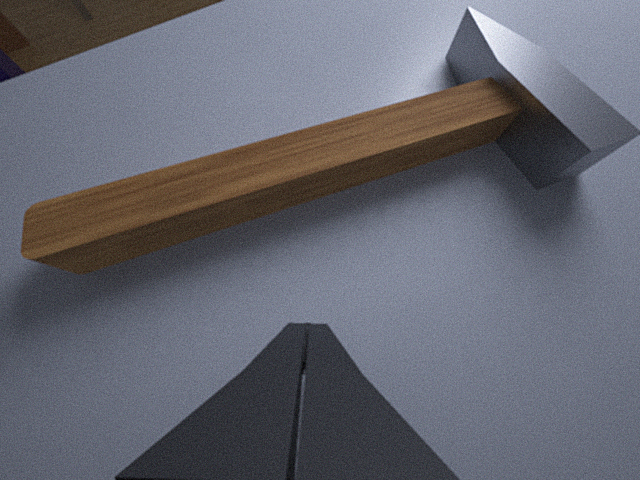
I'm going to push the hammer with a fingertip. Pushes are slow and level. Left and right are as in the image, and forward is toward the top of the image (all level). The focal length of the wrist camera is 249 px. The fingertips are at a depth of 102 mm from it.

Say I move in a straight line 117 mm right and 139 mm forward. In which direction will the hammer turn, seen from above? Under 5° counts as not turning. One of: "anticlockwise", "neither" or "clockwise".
clockwise

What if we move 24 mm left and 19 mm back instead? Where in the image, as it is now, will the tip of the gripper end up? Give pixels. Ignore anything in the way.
(243, 382)

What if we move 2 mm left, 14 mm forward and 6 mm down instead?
(304, 295)
